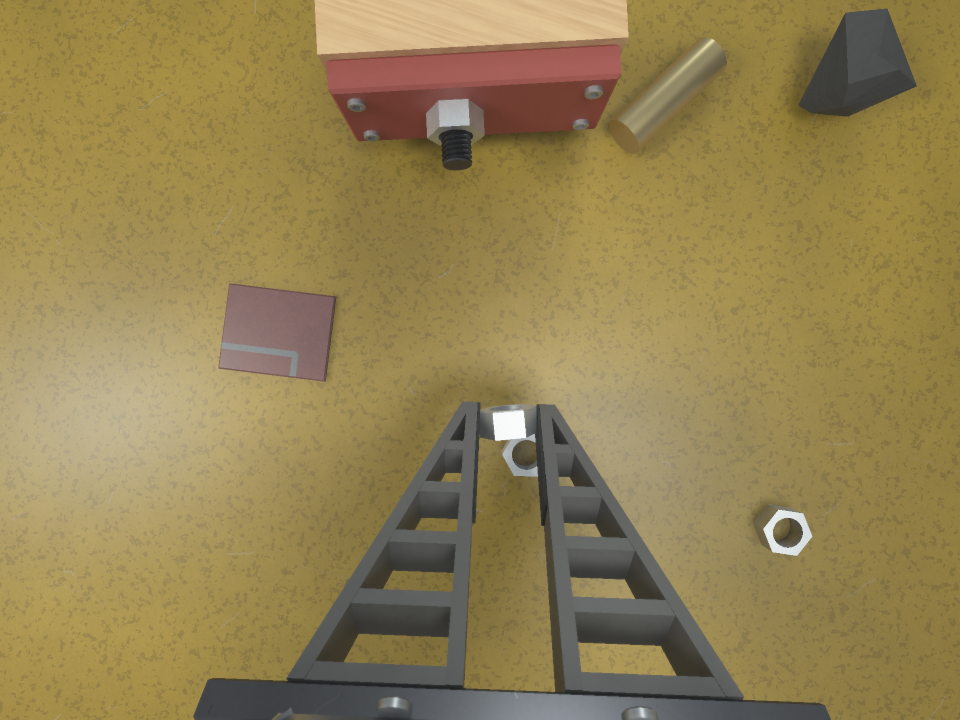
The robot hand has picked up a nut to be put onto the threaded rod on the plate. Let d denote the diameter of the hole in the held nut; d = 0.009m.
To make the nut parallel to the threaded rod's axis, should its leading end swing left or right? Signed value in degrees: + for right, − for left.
+3
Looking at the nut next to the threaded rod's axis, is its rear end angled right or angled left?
Right
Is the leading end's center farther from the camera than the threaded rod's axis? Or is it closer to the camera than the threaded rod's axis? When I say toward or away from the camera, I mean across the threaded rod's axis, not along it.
Closer
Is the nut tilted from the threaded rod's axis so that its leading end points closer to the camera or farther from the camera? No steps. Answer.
Closer
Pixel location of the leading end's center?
[506, 407]
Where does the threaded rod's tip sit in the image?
[457, 165]
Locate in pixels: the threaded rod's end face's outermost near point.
[456, 159]
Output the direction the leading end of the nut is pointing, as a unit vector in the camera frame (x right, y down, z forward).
[-0.10, -0.99, -0.03]
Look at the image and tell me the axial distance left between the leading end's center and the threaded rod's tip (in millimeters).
62.7 mm
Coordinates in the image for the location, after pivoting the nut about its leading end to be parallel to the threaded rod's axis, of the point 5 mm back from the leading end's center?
[507, 427]
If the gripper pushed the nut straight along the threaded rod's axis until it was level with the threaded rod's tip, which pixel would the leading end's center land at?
[494, 158]
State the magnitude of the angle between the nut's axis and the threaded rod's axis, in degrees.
3 degrees
